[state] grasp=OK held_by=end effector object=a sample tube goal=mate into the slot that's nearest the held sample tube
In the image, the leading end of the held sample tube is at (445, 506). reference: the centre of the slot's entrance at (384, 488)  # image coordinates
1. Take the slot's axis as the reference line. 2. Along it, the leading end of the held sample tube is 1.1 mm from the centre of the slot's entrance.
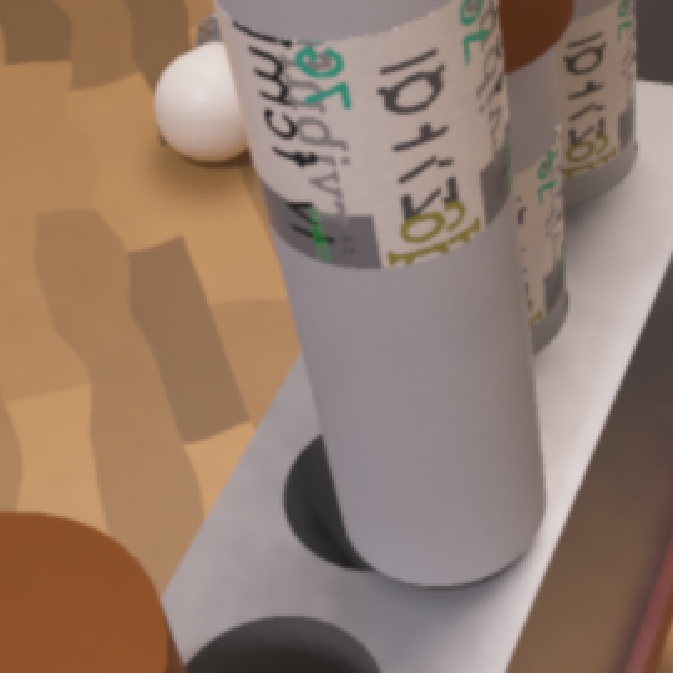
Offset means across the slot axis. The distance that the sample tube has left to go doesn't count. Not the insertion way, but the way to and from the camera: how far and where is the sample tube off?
5.4 mm too close to the camera
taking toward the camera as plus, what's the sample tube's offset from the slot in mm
+5.4 mm
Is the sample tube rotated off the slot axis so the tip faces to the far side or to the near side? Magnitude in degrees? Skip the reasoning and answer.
0°
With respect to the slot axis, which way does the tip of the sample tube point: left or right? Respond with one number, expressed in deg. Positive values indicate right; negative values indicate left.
1
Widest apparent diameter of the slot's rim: 204 px
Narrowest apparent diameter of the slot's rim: 159 px
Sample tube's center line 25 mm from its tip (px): (422, 377)
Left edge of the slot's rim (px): (283, 504)
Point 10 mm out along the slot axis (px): (375, 439)
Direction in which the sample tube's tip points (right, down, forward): [0.16, 0.67, 0.72]
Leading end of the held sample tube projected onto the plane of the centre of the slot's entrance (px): (445, 511)
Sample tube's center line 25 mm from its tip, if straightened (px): (427, 377)
